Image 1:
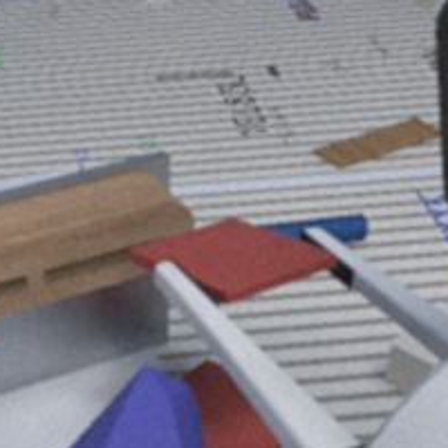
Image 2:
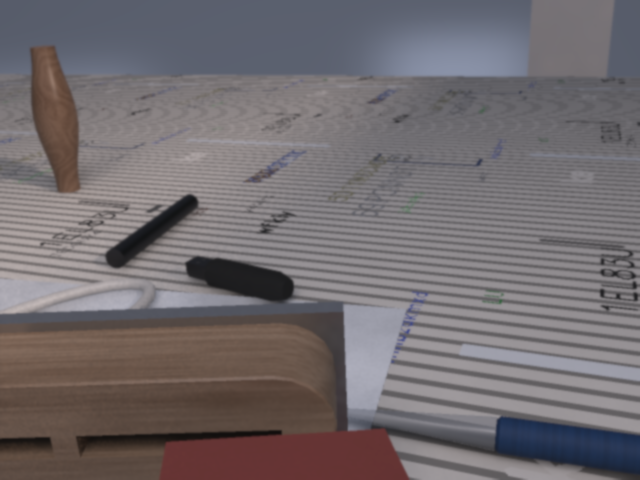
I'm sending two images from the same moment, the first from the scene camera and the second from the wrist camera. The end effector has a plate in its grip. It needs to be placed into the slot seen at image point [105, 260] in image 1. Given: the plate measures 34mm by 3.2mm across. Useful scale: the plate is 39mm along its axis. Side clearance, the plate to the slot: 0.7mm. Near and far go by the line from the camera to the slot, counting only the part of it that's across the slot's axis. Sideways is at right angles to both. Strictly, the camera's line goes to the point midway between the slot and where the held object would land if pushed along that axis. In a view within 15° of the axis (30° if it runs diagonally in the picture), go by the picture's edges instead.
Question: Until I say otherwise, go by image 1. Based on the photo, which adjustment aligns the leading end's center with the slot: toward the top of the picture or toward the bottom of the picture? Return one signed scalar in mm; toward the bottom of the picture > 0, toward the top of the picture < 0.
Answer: 17.8
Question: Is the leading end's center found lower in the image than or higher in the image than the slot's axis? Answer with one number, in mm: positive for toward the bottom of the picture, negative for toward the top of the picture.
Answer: -17.8
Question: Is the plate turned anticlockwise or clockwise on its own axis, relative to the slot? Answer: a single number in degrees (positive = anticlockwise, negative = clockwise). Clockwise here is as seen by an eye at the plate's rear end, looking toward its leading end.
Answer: -3
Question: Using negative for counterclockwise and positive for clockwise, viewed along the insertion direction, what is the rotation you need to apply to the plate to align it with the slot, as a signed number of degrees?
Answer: -3°
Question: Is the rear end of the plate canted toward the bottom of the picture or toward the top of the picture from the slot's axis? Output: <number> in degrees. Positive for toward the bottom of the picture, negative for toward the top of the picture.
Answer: -13
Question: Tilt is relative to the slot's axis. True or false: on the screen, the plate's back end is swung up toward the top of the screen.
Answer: True
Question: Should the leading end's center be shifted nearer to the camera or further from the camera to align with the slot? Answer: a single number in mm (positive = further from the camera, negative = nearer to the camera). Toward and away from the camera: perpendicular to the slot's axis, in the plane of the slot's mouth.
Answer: -6.0
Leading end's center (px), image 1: (181, 238)
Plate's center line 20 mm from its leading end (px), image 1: (230, 258)
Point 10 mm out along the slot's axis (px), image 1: (122, 278)
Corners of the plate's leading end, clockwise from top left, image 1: (127, 248), (232, 216), (232, 228), (127, 261)
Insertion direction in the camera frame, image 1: [-0.43, -0.58, 0.69]
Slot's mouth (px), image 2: (179, 444)
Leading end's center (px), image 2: (277, 444)
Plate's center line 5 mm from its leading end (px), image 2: (279, 460)
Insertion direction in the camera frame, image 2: [0.02, -0.37, 0.93]
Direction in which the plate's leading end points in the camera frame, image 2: [-0.12, -0.19, 0.97]
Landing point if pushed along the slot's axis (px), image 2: (280, 411)
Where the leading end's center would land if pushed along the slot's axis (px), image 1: (165, 223)
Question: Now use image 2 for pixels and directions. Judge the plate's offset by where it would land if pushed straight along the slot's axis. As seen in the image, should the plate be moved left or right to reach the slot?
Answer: Left
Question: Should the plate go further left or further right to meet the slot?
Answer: left
